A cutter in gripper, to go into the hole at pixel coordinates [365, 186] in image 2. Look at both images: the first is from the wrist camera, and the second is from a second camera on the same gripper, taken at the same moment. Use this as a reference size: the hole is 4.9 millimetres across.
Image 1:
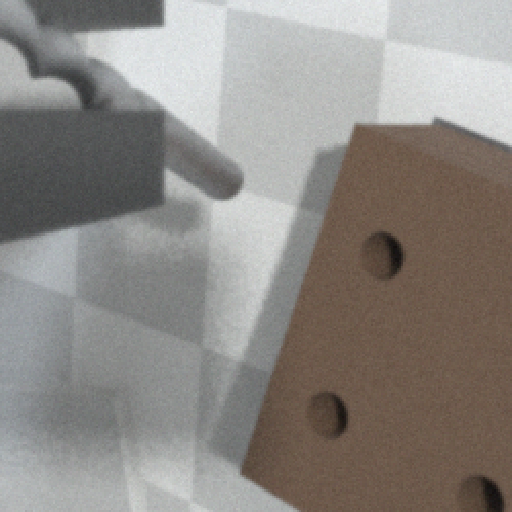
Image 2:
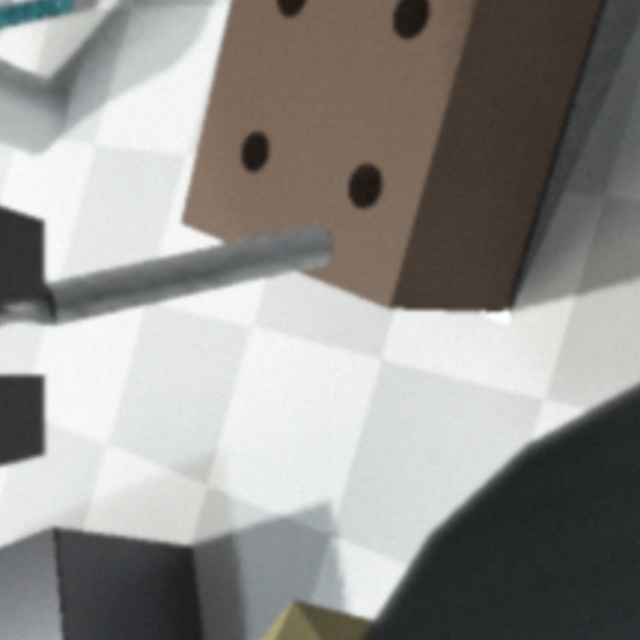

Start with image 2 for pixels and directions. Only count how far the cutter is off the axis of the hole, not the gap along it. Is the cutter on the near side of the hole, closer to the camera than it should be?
Yes
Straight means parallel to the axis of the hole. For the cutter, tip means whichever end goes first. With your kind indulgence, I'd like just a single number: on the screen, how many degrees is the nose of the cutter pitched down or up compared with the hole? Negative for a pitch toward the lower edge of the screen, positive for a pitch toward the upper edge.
+15.6°
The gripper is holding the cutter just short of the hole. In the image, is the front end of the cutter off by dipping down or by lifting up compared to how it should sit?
up
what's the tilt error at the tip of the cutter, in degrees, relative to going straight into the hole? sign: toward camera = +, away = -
+15.4°
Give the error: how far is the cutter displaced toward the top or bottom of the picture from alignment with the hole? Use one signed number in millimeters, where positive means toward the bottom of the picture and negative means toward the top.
+6 mm
